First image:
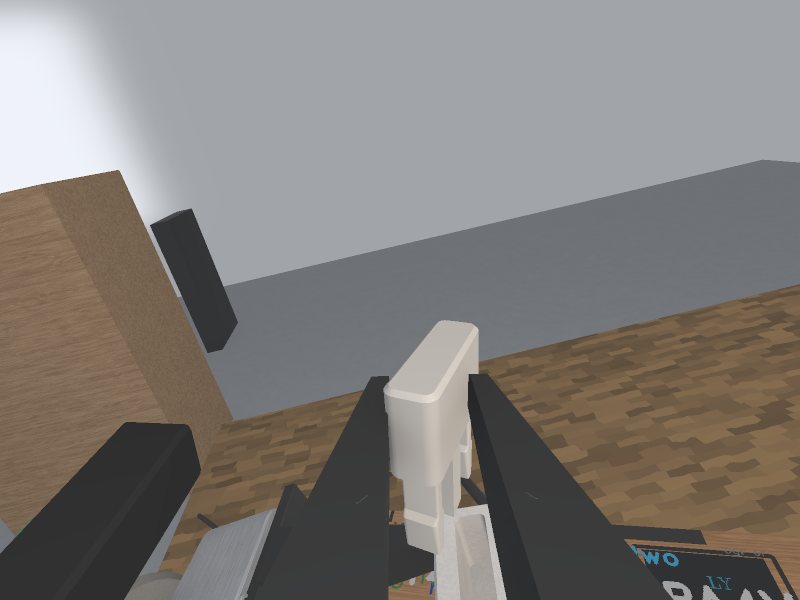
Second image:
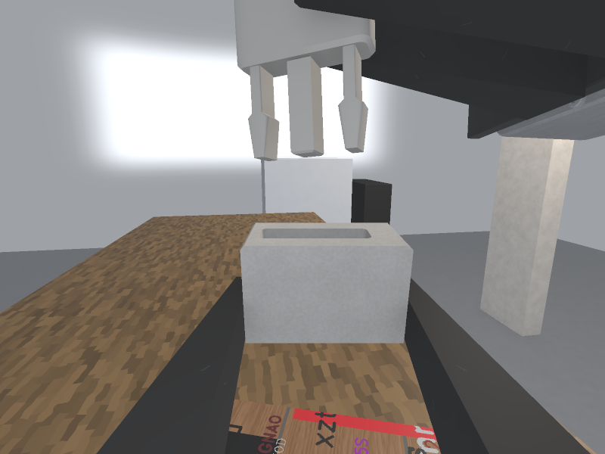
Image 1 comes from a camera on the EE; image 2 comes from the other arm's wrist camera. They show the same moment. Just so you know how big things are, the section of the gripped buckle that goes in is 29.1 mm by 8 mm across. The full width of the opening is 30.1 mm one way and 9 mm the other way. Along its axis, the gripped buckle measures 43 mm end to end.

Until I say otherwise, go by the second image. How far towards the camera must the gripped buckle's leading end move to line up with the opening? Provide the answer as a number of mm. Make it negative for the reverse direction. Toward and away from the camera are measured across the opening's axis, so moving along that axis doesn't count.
-3.7
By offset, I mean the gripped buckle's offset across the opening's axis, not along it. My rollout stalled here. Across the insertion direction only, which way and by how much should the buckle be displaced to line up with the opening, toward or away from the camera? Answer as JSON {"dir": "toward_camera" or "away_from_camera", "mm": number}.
{"dir": "away_from_camera", "mm": 3.7}
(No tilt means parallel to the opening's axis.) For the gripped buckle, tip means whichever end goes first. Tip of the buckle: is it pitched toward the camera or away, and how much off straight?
Toward, 12°
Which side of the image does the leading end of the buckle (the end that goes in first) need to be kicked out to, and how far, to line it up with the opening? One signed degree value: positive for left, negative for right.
3°
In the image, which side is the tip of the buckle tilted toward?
Right
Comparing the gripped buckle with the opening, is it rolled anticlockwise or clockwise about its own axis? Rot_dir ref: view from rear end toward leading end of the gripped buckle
Clockwise
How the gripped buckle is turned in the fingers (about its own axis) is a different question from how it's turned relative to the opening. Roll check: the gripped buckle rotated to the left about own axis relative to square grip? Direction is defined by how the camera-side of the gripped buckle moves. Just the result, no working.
Yes
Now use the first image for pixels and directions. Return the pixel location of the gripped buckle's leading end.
(442, 504)
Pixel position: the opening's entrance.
(474, 565)
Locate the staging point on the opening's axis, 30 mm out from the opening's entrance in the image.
(448, 483)
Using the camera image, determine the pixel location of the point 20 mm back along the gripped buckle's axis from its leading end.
(439, 439)
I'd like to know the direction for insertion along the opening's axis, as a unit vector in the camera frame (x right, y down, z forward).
[0.27, 0.88, 0.38]
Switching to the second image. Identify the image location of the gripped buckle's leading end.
(308, 155)
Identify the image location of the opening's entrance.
(314, 233)
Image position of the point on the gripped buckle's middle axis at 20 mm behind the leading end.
(304, 71)
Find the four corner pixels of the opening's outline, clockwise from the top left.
(262, 228), (366, 228), (372, 238), (258, 238)
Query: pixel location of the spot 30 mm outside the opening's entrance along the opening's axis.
(316, 118)
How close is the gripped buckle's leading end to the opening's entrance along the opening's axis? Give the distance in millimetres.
21.3 mm
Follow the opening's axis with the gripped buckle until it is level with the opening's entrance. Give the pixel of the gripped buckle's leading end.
(307, 237)
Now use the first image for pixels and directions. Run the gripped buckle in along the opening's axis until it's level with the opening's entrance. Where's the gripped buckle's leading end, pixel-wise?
(460, 559)
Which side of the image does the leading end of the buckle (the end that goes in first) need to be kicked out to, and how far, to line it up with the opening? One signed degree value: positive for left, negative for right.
-12°
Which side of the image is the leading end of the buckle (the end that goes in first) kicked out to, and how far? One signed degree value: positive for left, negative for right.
12°
